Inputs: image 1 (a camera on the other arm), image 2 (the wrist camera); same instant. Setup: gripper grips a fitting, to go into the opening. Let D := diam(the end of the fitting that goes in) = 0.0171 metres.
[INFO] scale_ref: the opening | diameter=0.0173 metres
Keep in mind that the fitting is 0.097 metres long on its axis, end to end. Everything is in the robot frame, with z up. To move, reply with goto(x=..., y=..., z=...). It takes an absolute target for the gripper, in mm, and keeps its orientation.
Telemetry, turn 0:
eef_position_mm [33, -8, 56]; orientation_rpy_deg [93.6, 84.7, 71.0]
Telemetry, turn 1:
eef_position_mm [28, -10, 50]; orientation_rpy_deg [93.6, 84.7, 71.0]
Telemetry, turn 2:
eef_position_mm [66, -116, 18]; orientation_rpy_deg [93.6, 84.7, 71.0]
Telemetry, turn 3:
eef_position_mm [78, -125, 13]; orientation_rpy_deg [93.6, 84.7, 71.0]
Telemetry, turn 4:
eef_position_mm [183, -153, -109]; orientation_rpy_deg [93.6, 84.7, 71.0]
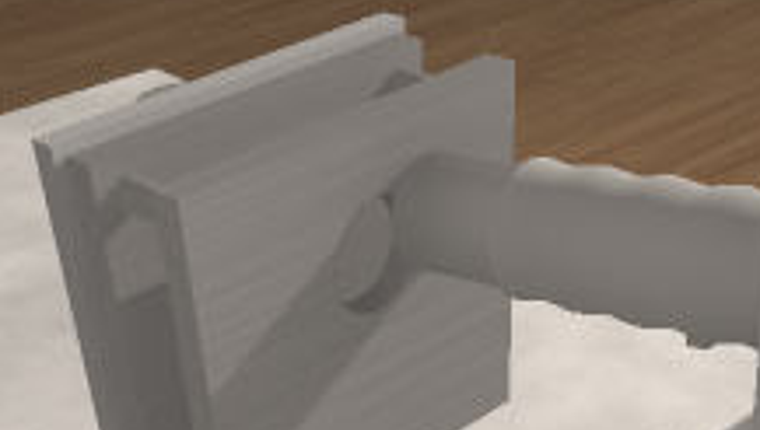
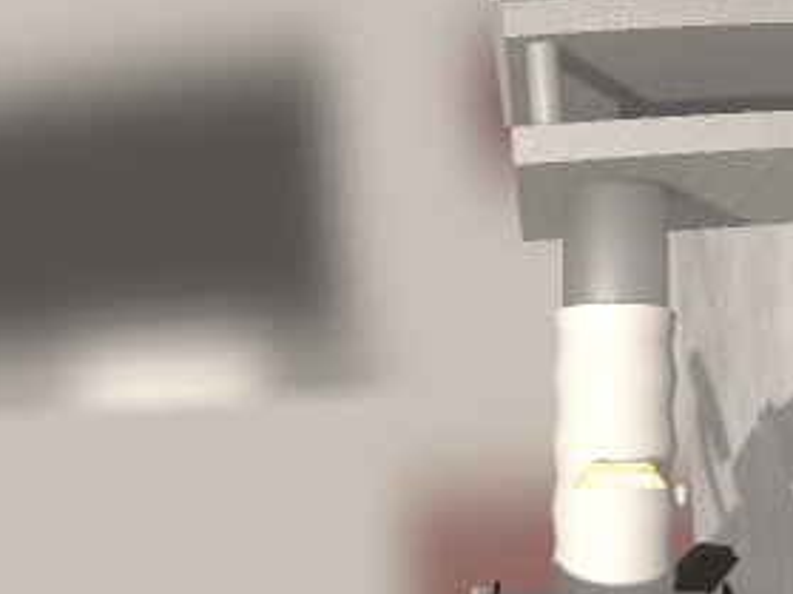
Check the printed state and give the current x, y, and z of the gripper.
[183, -153, -109]
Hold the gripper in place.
goto(x=183, y=-153, z=-109)
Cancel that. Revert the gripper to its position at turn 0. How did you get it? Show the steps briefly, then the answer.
Now at [183, -153, -109]
Move by [-150, 145, 165]
x: 183 - 150 = 33
y: -153 + 145 = -8
z: -109 + 165 = 56
=> goto(x=33, y=-8, z=56)
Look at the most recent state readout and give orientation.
[93.6, 84.7, 71.0]
